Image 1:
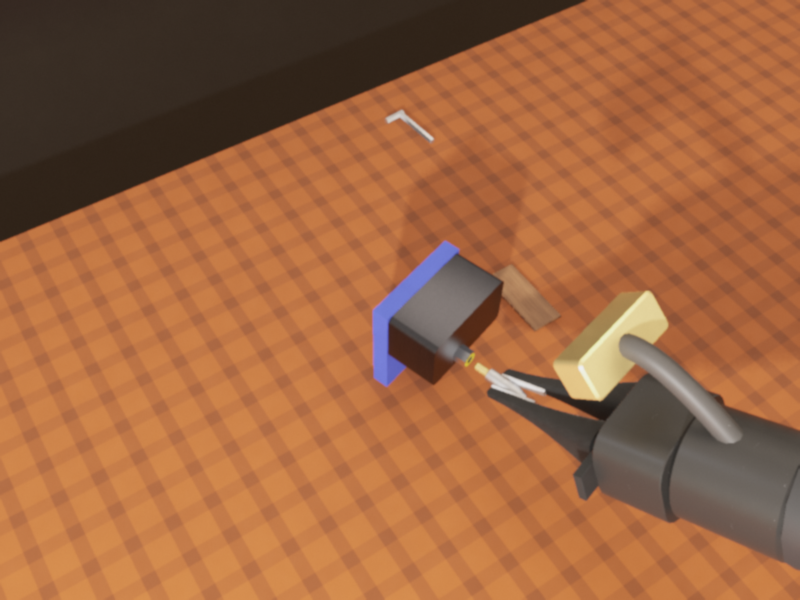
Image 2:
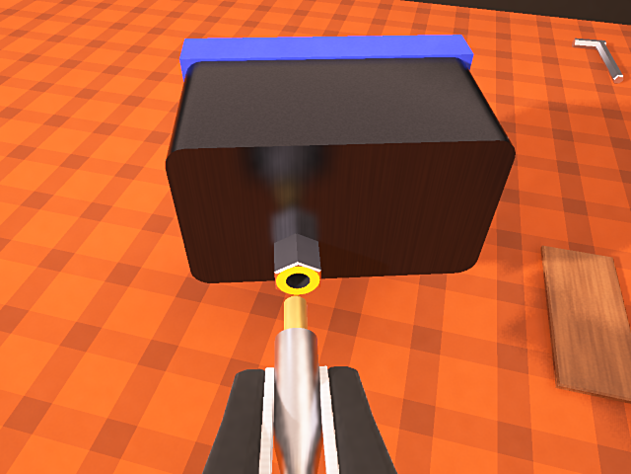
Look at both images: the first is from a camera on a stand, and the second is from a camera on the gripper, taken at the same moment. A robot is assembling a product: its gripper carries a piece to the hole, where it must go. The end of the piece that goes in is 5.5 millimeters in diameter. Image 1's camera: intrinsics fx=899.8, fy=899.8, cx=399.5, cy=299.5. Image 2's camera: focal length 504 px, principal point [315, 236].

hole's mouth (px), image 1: [469, 359]
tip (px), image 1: [476, 365]
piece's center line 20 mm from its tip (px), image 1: [499, 381]
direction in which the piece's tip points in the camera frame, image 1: [-0.76, -0.53, 0.38]
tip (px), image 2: [295, 300]
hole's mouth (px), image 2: [297, 280]
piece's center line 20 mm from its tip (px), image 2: [296, 376]
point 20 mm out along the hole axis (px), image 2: [301, 350]
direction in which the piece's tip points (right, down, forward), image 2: [-0.05, -0.72, 0.70]
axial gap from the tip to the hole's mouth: 6.1 mm
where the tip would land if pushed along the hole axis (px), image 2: [294, 280]
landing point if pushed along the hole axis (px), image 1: [469, 360]
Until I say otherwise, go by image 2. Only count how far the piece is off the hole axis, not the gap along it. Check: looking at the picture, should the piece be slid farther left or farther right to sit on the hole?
Farther right
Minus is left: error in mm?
-0.9 mm
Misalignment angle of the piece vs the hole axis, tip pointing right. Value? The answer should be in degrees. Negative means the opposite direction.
+1
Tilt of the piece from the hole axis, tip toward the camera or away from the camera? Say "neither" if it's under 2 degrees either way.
neither
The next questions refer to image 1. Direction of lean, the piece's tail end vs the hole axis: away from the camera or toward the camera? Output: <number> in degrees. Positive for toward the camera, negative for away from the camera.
0
